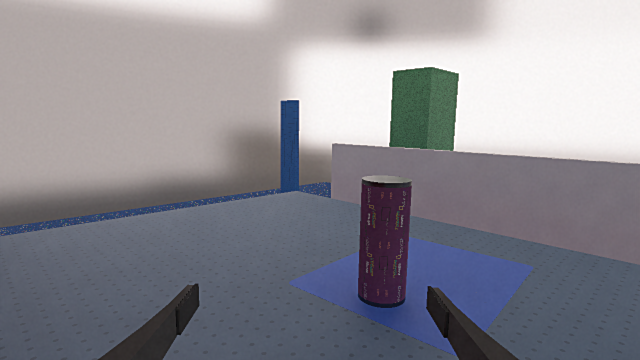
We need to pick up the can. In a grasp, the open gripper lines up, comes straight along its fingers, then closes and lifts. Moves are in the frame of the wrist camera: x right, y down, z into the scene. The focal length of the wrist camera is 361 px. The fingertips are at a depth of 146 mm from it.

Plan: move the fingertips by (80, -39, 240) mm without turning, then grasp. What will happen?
It's held firmly, and lifts cleanly.

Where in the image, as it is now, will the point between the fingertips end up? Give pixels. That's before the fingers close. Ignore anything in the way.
(392, 187)

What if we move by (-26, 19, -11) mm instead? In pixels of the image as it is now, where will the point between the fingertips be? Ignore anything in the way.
(243, 354)

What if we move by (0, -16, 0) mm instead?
(313, 256)

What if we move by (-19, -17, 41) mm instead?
(277, 238)

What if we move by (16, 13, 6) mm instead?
(351, 321)
